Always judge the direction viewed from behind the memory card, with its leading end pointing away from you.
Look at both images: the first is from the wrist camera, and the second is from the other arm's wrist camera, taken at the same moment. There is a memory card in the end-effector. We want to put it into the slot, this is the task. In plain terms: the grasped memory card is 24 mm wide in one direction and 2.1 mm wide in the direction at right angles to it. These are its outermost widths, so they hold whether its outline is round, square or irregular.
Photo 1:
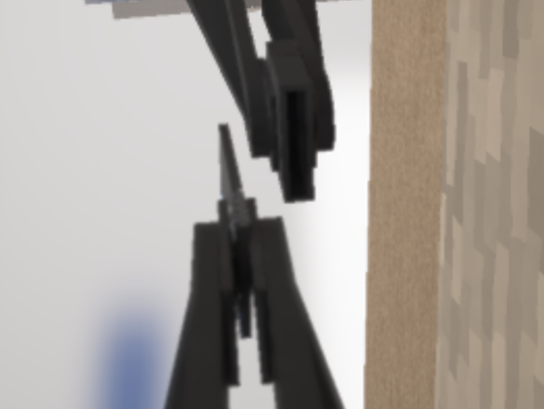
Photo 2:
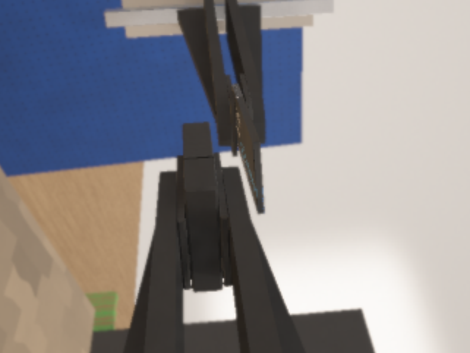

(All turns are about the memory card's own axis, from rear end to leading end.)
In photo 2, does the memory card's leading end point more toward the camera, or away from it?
toward

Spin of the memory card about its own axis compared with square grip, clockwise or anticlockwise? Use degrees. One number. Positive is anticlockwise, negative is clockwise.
-2.6

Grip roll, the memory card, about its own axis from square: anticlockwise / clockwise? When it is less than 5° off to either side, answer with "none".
none
